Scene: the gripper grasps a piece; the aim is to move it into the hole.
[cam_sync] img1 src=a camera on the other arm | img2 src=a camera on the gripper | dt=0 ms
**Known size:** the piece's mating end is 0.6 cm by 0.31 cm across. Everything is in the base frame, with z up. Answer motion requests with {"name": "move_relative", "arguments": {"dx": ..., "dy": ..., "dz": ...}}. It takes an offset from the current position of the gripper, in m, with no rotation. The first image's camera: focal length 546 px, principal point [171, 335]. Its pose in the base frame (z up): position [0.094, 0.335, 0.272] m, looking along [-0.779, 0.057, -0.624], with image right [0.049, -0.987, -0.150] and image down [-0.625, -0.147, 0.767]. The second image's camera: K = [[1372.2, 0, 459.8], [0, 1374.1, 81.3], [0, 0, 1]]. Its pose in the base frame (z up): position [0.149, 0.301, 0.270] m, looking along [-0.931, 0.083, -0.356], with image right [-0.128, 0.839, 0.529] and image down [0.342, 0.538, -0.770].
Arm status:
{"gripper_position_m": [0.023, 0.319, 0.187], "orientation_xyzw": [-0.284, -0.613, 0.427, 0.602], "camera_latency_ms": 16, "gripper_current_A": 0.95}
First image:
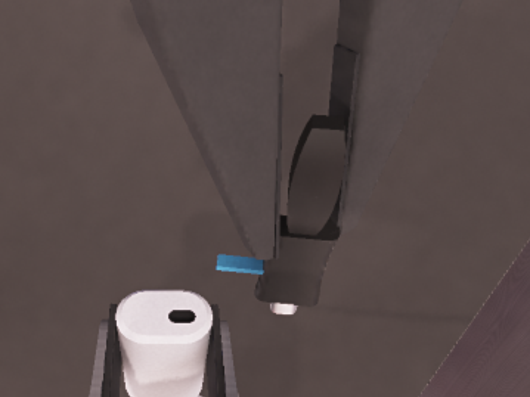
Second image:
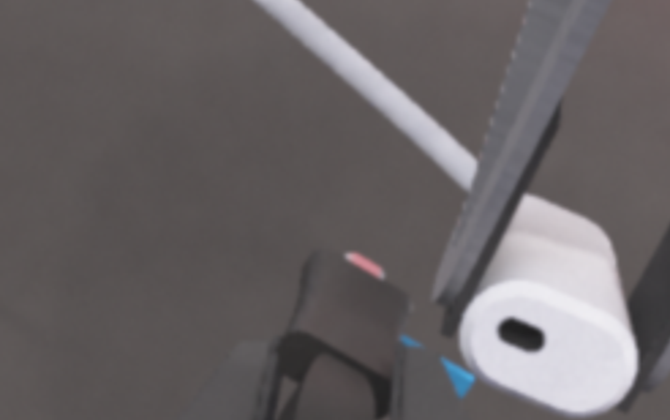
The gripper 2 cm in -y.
{"name": "move_relative", "arguments": {"dx": 0.000, "dy": -0.020, "dz": 0.000}}
